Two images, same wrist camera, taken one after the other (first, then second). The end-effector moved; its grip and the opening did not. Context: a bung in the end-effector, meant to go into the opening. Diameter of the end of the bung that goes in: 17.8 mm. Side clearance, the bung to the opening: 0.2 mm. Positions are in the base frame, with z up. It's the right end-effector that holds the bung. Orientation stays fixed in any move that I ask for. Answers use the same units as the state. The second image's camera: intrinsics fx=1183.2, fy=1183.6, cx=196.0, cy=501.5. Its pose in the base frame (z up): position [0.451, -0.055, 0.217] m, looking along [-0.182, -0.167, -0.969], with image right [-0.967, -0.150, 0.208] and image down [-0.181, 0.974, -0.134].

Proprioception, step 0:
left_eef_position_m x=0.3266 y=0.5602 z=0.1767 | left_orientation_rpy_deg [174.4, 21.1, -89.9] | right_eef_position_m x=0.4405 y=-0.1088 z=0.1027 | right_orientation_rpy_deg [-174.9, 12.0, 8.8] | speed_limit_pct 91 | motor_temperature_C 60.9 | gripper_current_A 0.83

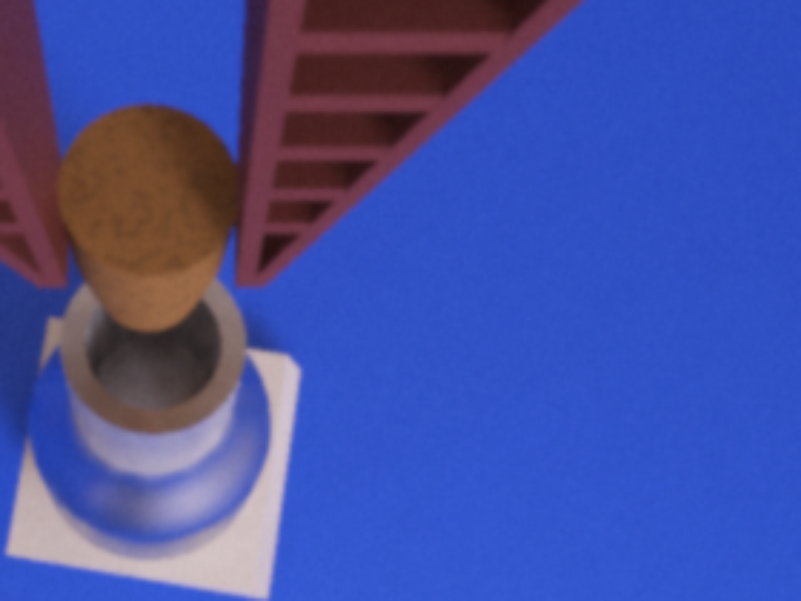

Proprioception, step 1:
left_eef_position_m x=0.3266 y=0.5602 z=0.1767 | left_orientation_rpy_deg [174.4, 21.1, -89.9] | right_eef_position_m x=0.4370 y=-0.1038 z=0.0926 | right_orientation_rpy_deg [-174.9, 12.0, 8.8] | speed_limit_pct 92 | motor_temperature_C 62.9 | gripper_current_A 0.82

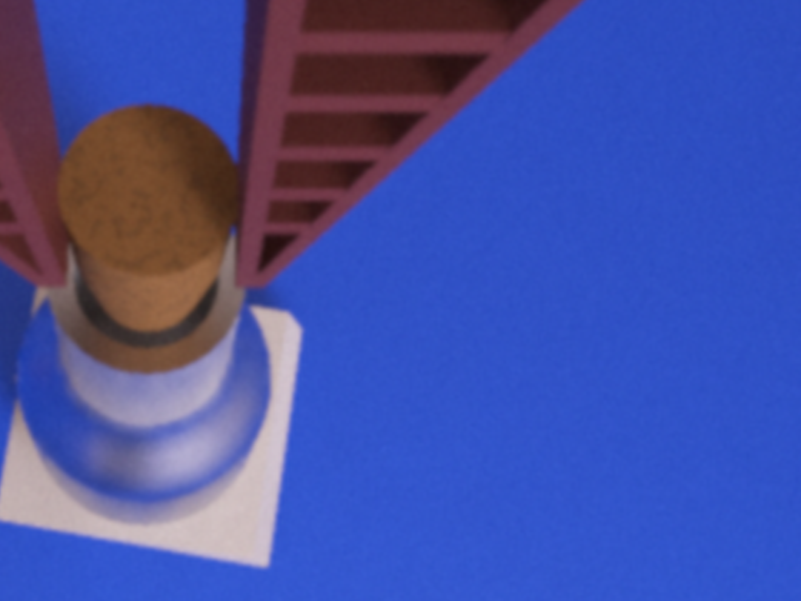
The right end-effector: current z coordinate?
0.0926
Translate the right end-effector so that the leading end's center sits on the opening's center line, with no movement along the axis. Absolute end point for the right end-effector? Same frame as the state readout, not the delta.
x=0.4372 y=-0.1039 z=0.0926
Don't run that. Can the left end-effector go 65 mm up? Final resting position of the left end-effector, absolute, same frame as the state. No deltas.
x=0.3266 y=0.5602 z=0.2417
